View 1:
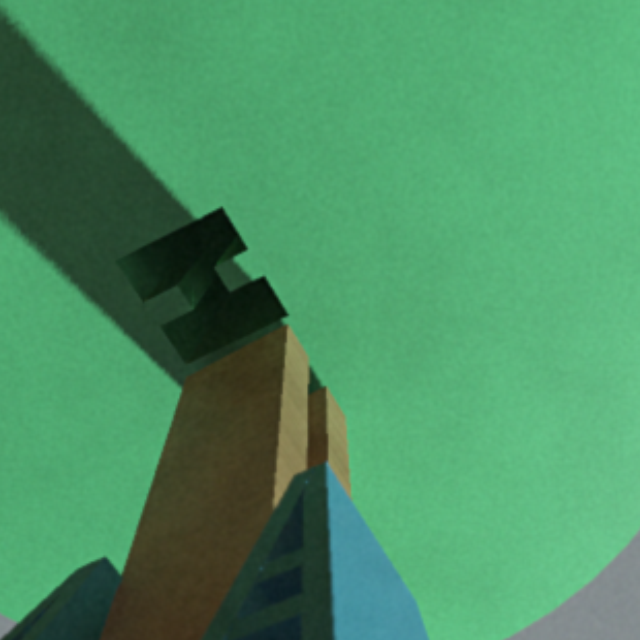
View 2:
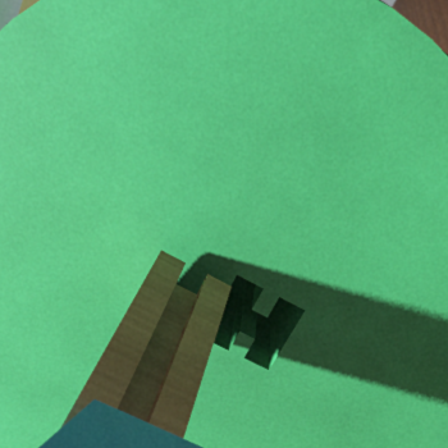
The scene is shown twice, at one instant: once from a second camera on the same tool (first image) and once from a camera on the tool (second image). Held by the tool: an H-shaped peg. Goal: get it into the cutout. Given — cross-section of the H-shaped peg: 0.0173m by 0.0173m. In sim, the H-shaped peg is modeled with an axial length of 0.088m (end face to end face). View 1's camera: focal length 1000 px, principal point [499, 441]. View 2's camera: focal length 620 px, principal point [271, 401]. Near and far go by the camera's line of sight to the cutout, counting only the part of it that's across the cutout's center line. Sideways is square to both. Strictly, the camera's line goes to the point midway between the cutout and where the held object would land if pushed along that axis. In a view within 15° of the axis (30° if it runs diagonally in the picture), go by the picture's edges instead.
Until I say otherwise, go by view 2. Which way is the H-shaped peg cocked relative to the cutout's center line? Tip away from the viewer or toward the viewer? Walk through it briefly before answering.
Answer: If it were straight, the H-shaped peg would be seen about 22° from end-on
It's seen about 31° from end-on
Its rear end leans 31 - 22 = 9° away from the viewer, so its tip points toward the viewer
=> toward
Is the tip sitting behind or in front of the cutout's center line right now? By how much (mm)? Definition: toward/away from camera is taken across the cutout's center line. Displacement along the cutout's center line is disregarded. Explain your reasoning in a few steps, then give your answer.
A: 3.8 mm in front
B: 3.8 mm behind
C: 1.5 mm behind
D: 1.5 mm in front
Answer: View 2: tip at [182, 295], cutout at [253, 324]
View 1: tip at [268, 394], cutout at [203, 288]
Let g be the gap along the axis, d the offset away from view 2's camera, and s the offset to the right in view 2
s ≈ -17.8 mm
In view 2 it looks -4.8 mm out along the axis: 0.39 g + 0.91 d + 0.14 s = -4.8
In view 1 it looks 7.9 mm out along the axis: 0.41 g - 0.89 d - 0.19 s = 7.9
Solving: g = 2.9 mm, d = -3.8 mm
=> A
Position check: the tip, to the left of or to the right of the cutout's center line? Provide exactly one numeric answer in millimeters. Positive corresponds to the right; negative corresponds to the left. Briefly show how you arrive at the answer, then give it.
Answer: Tip at [182, 295], cutout at [253, 324]
Gap along the axis ≈ 2.8 mm
Pushed straight in, it lands at [184, 291]
Its miss has a component of 74.7 px to the left
Scale that way ≈ 4.2 px/mm
Offset = 74.7 / 4.2 = 17.8 mm
=> -17.8
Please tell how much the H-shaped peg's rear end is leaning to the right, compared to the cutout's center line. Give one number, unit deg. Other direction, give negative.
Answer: -2
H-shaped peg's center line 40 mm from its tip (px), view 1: [253, 519]
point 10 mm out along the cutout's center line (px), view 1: [186, 312]
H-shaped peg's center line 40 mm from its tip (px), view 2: [137, 399]
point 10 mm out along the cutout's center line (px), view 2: [251, 341]
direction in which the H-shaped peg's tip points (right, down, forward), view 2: [0.09, -0.61, 0.79]
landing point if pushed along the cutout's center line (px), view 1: [271, 387]
